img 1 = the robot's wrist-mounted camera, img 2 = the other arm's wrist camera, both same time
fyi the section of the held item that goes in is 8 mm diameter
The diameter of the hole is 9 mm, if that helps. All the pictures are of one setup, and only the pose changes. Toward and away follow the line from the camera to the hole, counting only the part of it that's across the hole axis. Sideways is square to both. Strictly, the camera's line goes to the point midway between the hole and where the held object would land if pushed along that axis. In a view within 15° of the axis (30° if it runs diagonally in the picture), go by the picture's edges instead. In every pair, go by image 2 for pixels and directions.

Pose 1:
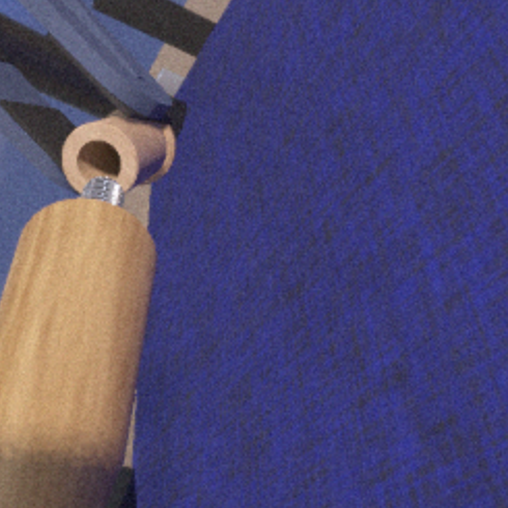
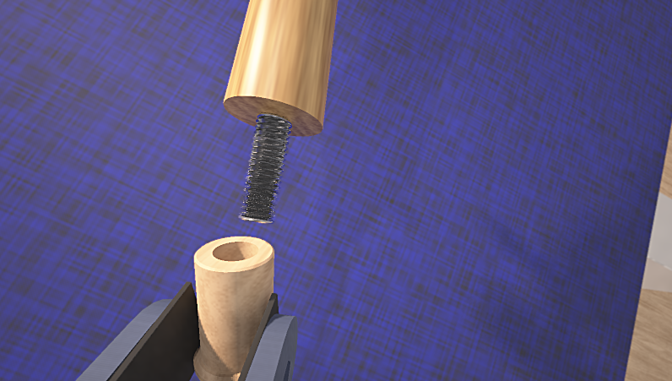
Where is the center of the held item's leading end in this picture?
(256, 220)

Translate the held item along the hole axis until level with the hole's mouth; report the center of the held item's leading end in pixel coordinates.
(256, 242)

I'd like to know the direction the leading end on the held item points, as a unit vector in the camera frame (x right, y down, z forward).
[-0.17, 0.98, -0.04]

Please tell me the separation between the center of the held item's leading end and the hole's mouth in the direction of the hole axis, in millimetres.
5 mm

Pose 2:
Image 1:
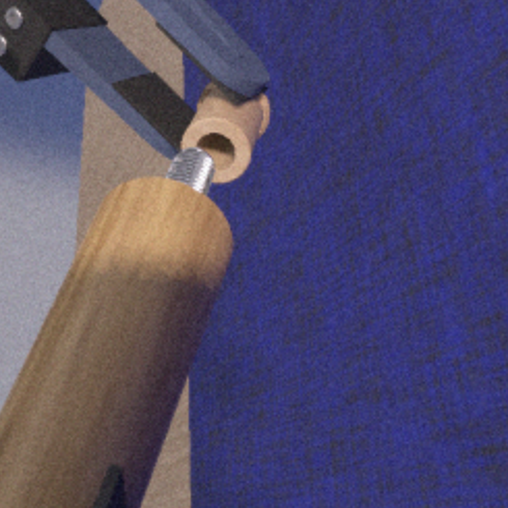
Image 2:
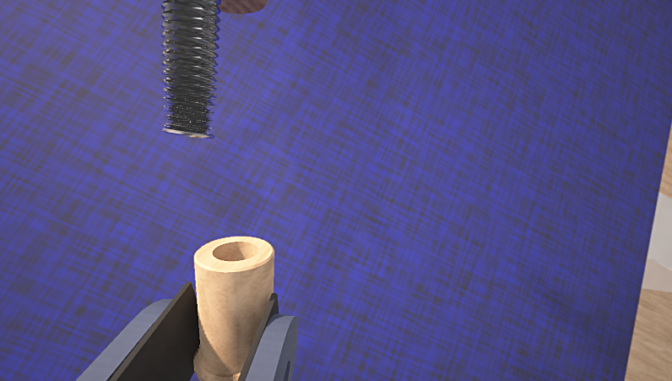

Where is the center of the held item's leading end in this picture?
(189, 135)

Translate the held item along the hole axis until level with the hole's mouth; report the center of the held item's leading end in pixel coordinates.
(197, 256)

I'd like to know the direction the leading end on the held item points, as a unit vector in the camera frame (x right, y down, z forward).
[-0.15, 0.96, 0.24]

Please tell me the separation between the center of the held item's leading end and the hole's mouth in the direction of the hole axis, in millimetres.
23 mm

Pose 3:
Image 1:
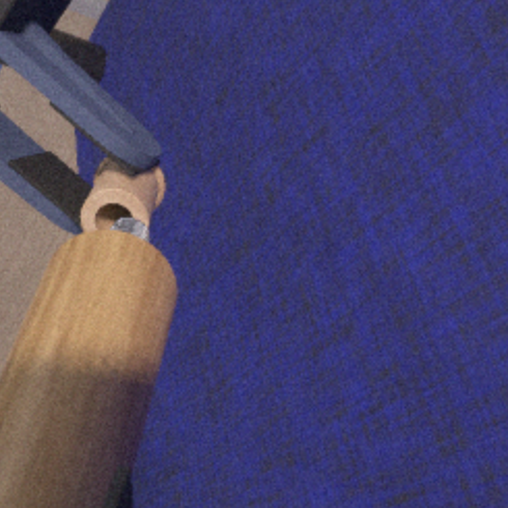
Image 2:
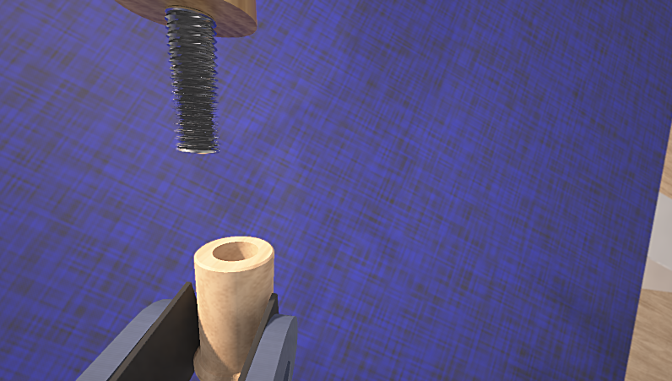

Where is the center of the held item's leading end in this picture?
(199, 151)

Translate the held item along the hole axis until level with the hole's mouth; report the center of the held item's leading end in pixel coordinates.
(204, 242)

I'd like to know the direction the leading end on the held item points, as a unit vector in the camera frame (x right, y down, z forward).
[-0.08, 0.96, 0.28]

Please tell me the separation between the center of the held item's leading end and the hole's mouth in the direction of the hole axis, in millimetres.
19 mm
